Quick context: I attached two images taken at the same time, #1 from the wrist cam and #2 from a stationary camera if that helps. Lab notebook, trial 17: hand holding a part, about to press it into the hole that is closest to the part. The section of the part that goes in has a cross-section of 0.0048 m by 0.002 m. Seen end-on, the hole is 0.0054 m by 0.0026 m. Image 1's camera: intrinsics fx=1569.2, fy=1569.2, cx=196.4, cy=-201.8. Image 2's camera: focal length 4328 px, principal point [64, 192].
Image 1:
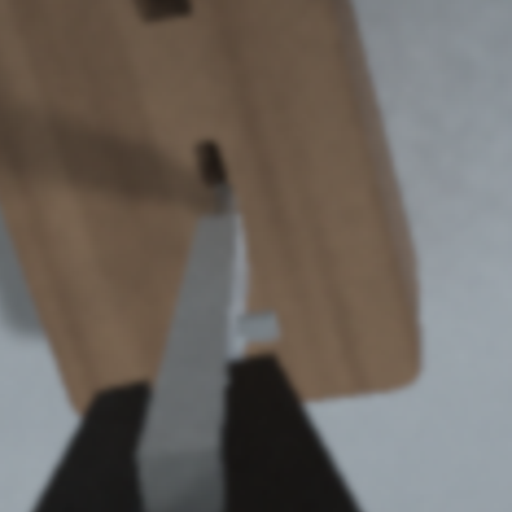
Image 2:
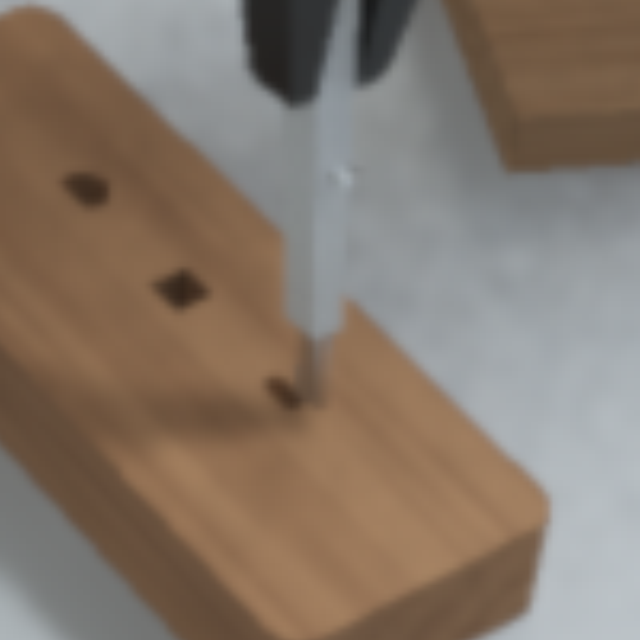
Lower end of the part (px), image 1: [228, 206]
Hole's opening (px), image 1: [211, 164]
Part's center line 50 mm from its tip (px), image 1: [189, 480]
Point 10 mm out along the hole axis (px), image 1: [201, 227]
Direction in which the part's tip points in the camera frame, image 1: [0.07, -0.10, 0.99]
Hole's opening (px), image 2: [283, 393]
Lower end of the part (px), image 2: [312, 399]
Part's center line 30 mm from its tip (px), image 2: [316, 156]
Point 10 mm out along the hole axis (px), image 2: [292, 329]
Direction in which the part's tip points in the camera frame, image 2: [0.01, 0.88, 0.47]
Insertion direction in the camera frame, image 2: [-0.06, 0.73, 0.68]
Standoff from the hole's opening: 1.8 mm
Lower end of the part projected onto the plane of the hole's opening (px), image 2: [311, 411]
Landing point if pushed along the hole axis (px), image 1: [230, 194]
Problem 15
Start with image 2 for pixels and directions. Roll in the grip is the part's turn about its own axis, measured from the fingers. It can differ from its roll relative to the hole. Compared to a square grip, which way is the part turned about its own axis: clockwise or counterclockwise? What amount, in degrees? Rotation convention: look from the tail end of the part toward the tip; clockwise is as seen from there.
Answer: Clockwise, 6°
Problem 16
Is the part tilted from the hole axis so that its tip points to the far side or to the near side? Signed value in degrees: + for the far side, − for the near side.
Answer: -15
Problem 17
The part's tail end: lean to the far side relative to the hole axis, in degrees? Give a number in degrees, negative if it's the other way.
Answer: +15
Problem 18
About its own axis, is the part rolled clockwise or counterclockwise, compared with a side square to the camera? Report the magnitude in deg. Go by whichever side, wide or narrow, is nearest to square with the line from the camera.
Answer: Can't tell exactly from this view: somewhere between 2° counterclockwise and 50° counterclockwise. A closer look or another angle would help.
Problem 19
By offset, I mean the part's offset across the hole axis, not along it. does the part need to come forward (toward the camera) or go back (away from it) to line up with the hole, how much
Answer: back, 2.1 mm
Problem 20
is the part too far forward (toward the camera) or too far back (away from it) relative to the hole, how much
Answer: too far forward, 2.1 mm
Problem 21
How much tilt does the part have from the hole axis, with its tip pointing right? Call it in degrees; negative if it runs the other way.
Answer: +6
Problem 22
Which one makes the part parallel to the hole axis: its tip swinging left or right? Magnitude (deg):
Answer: Left, 6°
